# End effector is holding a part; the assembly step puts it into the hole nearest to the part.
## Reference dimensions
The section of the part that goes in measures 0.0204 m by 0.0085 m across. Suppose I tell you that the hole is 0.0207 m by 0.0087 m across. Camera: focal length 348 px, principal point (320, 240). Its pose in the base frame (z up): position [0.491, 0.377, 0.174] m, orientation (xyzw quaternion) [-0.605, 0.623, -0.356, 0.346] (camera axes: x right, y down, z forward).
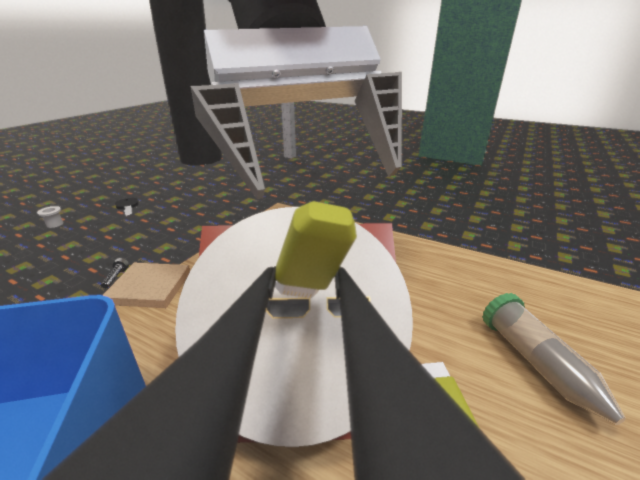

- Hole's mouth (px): (288, 308)
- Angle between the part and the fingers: 65 degrees
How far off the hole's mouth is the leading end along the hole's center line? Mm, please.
Can't tell exactly when looking along the axis: about 2 to 21 mm. A look from the side would settle it.
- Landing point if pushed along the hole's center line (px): (297, 294)
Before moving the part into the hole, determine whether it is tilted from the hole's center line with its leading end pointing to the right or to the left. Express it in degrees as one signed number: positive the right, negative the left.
-16
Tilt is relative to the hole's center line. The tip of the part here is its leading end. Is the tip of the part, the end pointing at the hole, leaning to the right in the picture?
No
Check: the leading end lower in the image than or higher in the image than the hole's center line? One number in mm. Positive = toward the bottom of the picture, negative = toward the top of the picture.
-6.6
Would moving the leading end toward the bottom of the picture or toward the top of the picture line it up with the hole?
Down
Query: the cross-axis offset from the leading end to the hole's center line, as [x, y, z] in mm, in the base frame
[-5.2, 4.6, -4.0]
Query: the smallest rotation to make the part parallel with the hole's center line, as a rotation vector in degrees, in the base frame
[-13, -18, -10]
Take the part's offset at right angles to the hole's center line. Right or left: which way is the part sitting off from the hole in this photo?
right
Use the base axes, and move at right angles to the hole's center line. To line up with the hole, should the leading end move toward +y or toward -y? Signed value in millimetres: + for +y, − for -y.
+4.6
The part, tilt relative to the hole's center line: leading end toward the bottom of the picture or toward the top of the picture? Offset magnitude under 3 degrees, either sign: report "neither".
Down
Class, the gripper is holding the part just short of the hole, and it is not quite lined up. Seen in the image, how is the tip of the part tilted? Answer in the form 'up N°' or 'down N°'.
down 18°
